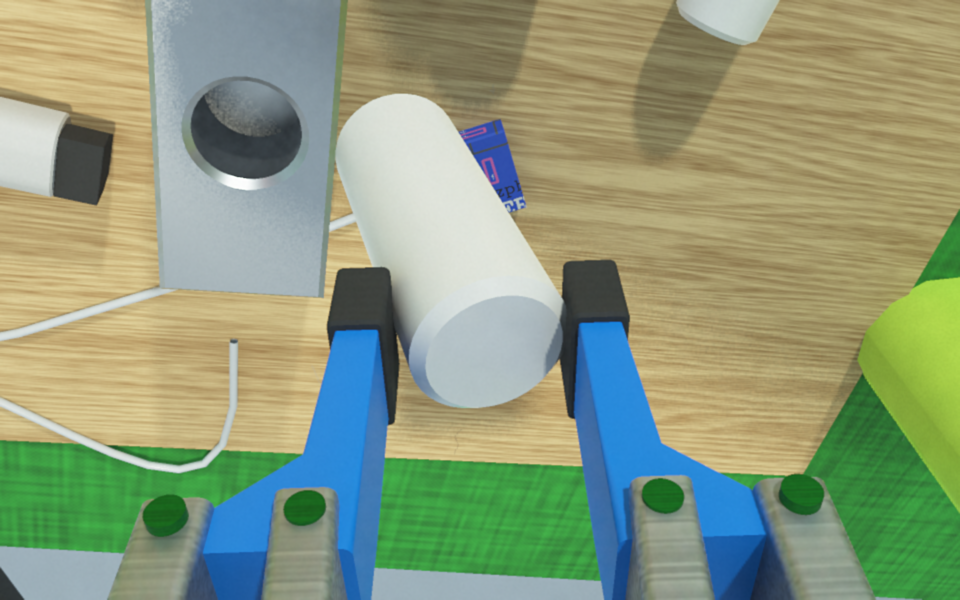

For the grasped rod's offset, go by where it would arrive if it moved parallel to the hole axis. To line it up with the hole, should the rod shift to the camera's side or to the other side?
the other side
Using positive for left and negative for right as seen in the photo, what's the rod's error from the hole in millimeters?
-32 mm
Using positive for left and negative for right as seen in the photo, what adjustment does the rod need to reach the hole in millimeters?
+32 mm
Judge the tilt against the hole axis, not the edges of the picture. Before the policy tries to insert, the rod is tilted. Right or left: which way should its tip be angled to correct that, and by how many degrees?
Right, 10 degrees
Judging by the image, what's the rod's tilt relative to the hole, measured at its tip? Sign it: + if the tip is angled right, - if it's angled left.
-10°
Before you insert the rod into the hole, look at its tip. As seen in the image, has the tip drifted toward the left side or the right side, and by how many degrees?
The left side, 10 degrees
